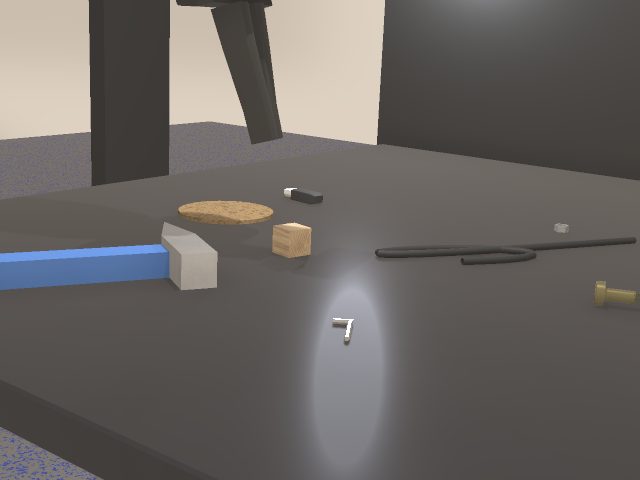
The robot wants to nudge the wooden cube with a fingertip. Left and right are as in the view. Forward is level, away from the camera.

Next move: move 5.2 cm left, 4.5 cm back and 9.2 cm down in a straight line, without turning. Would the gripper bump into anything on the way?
Yes.
